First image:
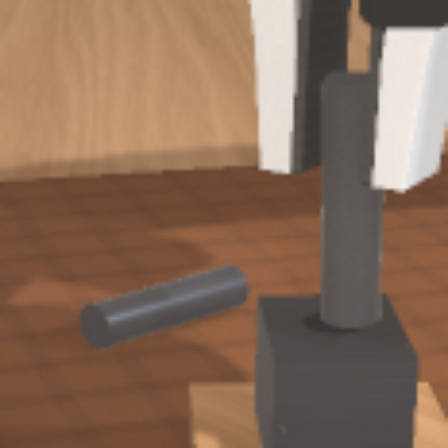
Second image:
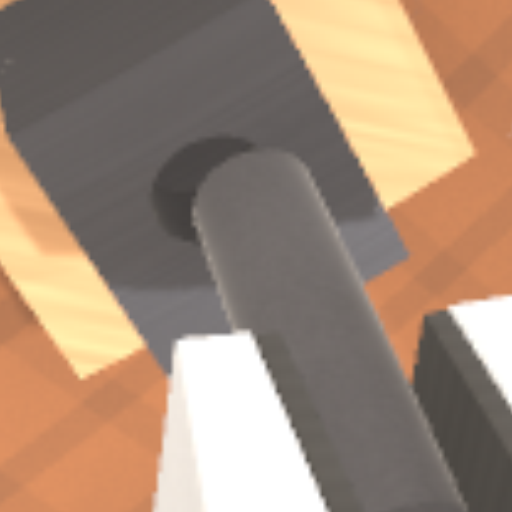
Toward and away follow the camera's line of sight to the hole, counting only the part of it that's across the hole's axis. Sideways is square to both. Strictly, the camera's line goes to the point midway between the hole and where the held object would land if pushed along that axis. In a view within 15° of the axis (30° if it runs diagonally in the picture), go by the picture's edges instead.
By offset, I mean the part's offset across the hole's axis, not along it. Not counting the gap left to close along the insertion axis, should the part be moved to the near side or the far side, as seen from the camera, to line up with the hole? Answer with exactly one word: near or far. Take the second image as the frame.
near
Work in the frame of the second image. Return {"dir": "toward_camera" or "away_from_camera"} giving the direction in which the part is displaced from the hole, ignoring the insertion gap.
{"dir": "away_from_camera"}
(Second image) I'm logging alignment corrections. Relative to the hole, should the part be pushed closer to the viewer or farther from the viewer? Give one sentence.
It should be pushed closer to the viewer.
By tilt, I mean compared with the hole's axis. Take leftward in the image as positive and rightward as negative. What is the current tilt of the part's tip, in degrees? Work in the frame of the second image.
-1.6°
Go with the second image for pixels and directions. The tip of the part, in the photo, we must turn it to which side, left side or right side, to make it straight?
left
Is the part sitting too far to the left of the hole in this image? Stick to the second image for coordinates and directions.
No
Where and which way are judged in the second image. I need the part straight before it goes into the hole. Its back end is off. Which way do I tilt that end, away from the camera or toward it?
Toward the camera.
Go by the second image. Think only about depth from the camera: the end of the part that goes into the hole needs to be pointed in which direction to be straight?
Away from the camera
